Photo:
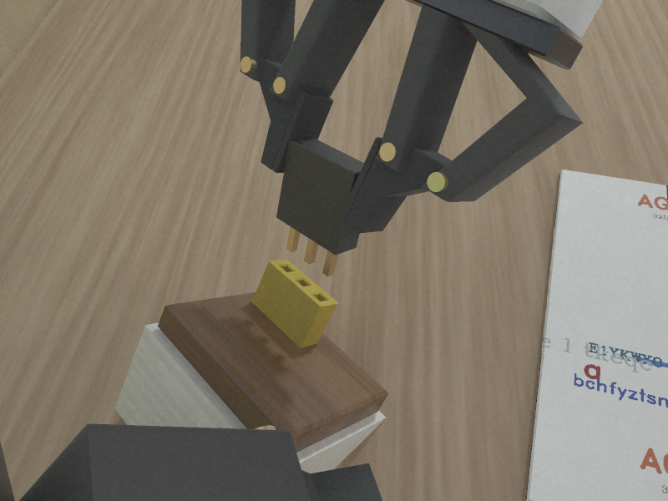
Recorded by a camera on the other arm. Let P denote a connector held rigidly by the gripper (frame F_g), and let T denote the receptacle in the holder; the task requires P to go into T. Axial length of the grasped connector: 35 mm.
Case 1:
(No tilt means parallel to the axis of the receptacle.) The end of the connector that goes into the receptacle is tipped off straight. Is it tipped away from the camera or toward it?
away
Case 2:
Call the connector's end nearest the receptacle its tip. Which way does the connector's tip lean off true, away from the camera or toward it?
Away
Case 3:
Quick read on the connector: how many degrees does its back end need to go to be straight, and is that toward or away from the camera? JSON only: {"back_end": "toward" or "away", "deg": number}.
{"back_end": "away", "deg": 7}
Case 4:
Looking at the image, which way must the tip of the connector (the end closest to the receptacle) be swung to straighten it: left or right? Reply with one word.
left
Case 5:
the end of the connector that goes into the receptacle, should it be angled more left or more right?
left
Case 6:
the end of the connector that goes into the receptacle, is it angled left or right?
right
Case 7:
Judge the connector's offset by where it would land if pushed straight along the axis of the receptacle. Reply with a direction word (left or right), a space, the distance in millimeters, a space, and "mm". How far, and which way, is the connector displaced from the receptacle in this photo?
left 1 mm
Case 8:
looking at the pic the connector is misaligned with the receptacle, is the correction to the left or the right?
to the right
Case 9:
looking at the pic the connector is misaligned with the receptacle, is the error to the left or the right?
to the left
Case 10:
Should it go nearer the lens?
No
